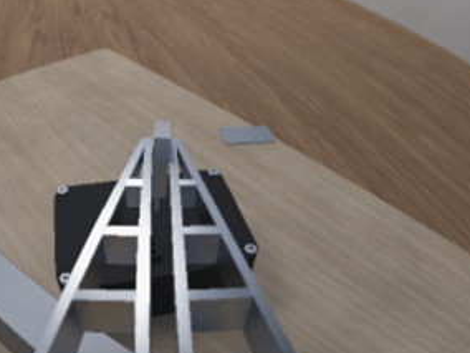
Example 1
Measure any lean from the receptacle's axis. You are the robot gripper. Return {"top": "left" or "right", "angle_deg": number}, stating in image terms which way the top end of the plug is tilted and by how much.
{"top": "right", "angle_deg": 3}

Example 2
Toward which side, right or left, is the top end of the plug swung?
right

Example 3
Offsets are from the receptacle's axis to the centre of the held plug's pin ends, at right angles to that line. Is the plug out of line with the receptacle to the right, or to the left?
right

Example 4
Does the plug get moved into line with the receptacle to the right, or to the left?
left

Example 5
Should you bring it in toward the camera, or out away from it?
Out away from it
